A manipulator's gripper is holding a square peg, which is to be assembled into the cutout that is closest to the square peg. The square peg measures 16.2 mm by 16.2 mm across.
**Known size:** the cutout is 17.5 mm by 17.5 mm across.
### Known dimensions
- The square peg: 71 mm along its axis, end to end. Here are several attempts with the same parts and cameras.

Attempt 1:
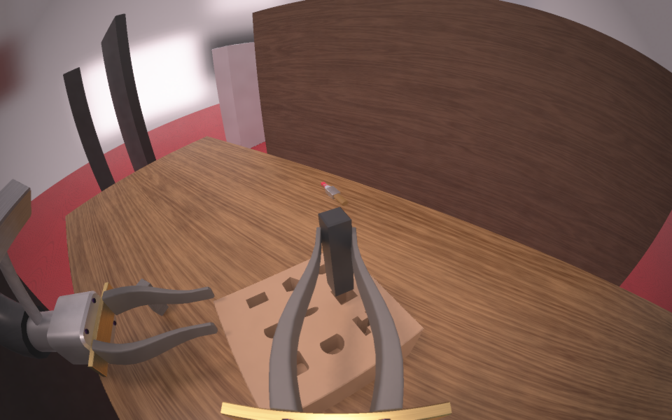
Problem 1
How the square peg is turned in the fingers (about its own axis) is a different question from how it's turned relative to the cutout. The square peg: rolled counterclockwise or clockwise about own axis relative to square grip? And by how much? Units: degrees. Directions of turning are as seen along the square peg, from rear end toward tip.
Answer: Counterclockwise, 25 degrees
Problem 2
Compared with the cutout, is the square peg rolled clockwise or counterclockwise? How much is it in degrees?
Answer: Clockwise, 8 degrees
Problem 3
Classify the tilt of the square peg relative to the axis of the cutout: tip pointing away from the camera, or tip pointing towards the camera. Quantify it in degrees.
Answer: Towards, 2 degrees
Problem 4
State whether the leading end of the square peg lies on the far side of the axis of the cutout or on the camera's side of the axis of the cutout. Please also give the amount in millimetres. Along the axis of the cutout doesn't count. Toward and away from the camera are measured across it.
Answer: Camera's side, 6.2 mm
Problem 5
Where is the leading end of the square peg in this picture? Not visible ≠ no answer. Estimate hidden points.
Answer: (340, 286)
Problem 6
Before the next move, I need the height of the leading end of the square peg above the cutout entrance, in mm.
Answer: 19.3 mm

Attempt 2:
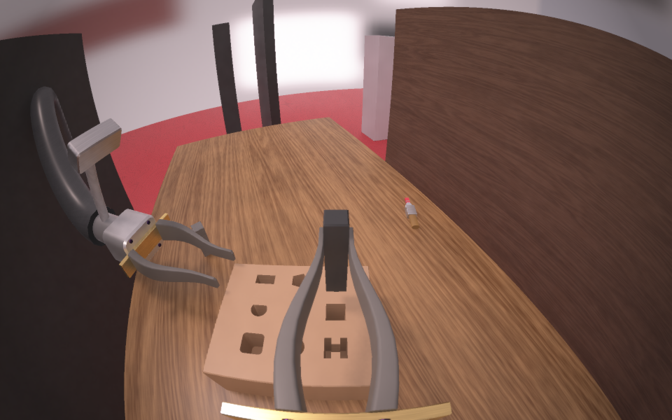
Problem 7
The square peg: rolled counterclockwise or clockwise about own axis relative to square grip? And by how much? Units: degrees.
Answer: 0 degrees
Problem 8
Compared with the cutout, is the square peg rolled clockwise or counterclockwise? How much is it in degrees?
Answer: 0 degrees
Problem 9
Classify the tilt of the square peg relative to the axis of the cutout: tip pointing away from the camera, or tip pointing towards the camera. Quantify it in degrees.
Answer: 0 degrees
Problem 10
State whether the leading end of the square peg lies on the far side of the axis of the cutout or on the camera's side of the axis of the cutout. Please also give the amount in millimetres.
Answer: Far side, 10.1 mm
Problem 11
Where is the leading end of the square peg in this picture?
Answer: (336, 284)
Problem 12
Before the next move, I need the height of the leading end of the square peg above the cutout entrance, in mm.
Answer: 28.4 mm

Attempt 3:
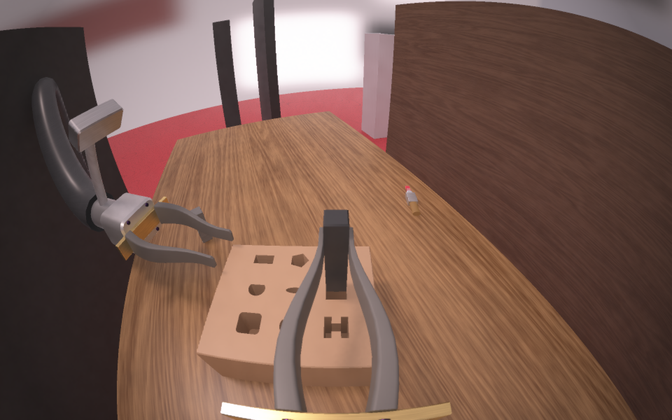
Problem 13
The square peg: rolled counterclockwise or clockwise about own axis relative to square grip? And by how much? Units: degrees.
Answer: 0 degrees
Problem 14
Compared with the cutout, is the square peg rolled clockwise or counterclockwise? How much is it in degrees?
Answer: 0 degrees
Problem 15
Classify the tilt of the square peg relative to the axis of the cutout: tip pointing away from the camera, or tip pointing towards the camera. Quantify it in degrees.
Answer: 0 degrees
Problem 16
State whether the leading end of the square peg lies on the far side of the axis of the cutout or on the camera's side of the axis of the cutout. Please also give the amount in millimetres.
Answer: 0.0 mm
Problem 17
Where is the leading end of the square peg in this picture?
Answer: (336, 284)
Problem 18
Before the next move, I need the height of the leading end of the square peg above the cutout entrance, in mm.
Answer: 9.7 mm

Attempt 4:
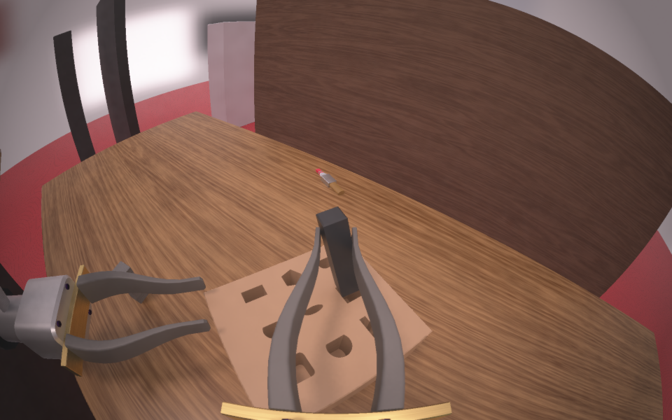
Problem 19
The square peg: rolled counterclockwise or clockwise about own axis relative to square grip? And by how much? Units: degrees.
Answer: Counterclockwise, 21 degrees
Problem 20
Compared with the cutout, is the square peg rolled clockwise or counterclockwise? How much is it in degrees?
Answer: Clockwise, 13 degrees
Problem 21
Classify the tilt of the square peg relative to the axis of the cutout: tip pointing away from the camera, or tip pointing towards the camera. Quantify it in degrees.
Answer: Towards, 2 degrees
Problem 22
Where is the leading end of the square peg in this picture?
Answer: (347, 287)
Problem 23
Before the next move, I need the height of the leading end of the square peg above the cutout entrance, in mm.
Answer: 5.0 mm

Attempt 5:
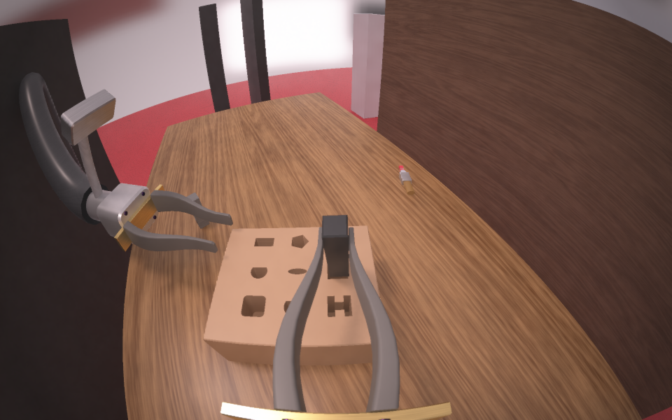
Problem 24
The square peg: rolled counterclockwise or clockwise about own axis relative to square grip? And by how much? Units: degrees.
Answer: 0 degrees
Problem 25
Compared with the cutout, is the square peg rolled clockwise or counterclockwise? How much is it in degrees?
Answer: Clockwise, 3 degrees
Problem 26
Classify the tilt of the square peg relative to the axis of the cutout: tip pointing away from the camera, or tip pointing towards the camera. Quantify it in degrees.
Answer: Away, 13 degrees
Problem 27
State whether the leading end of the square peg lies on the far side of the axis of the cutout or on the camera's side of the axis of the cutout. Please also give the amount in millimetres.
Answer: Far side, 0.1 mm
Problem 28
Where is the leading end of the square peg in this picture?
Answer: (339, 268)
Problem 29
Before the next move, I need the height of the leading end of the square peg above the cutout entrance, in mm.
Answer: 3.2 mm

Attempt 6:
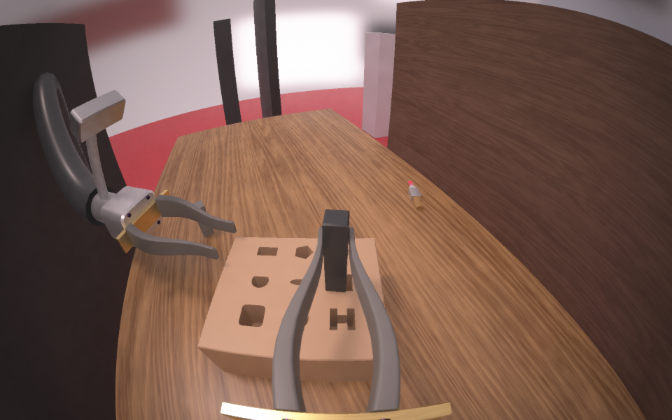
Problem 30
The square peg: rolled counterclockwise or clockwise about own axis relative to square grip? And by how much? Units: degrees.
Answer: Clockwise, 5 degrees
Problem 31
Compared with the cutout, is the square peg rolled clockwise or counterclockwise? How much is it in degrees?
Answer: Clockwise, 5 degrees
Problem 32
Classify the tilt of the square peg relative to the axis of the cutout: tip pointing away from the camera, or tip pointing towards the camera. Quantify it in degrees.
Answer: 0 degrees
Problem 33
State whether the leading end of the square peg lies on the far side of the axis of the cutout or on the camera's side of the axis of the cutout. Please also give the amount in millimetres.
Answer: Camera's side, 2.8 mm
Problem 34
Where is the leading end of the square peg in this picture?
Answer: (336, 284)
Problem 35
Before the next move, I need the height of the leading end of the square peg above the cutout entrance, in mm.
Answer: 1.1 mm

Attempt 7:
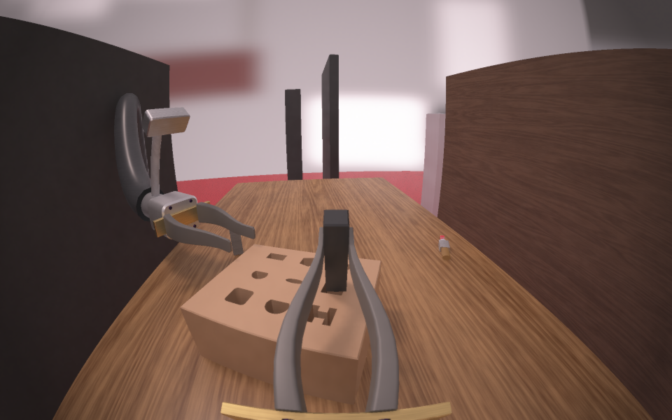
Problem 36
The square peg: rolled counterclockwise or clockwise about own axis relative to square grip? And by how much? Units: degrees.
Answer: 0 degrees
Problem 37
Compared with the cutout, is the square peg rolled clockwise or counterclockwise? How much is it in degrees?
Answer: Counterclockwise, 15 degrees
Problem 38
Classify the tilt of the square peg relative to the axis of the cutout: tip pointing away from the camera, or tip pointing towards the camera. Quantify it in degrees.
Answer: Away, 19 degrees
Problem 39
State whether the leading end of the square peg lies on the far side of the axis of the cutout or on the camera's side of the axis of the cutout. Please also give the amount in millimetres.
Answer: Far side, 1.3 mm
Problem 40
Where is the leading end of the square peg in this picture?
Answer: (336, 284)
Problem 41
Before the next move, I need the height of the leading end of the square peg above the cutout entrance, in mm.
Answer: 2.4 mm

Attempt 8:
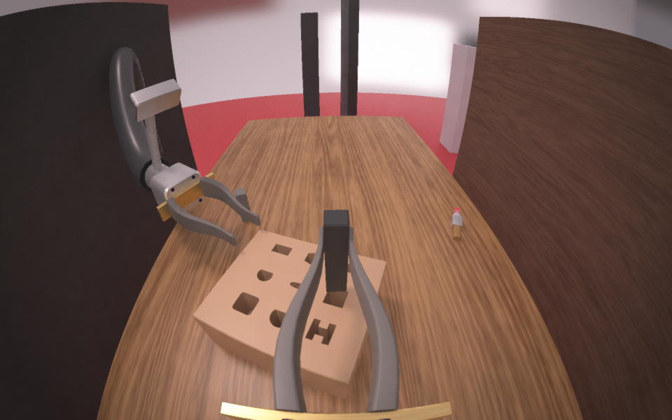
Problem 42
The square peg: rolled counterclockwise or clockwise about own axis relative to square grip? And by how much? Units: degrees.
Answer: Counterclockwise, 1 degree
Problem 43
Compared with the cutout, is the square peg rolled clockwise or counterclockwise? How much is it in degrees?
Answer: Counterclockwise, 20 degrees
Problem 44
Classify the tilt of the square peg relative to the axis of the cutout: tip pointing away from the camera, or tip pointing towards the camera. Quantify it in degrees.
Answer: 0 degrees
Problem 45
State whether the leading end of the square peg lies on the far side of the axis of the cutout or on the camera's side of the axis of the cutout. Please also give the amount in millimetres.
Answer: Far side, 4.4 mm
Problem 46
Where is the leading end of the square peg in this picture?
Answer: (336, 284)
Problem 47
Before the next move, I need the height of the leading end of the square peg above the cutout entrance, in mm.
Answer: 12.8 mm
